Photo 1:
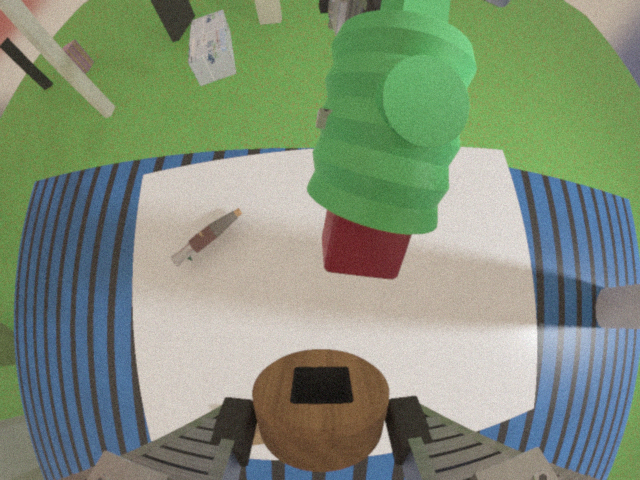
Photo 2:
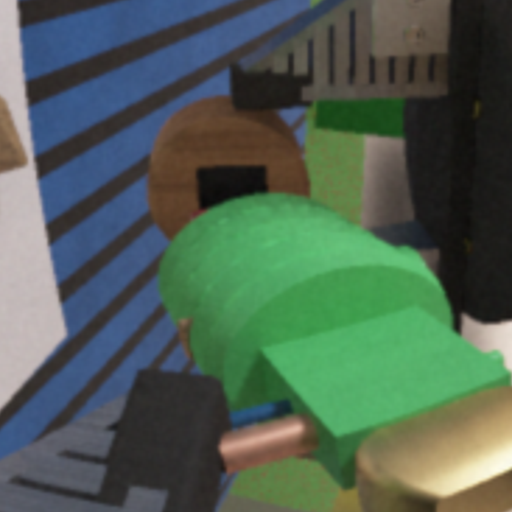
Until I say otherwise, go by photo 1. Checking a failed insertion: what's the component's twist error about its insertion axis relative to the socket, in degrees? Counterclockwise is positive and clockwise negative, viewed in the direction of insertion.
2°
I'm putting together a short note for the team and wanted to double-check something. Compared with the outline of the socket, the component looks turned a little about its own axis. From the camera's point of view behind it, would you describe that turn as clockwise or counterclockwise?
Counterclockwise
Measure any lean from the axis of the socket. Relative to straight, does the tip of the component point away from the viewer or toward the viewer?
away
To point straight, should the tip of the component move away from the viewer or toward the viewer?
toward
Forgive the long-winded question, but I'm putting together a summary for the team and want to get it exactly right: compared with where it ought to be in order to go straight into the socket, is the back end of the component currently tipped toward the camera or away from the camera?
Toward
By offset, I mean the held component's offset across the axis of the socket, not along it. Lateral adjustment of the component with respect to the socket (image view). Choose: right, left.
Left
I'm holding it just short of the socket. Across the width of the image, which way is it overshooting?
To the right.
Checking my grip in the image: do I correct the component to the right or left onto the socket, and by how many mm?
Left, 7 mm
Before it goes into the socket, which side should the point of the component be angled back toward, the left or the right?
It should be angled back toward the right.
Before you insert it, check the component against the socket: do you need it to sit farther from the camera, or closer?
Closer
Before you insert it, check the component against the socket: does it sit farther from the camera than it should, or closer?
Farther
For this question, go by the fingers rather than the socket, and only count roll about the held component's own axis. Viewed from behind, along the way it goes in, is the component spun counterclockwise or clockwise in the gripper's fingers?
counterclockwise
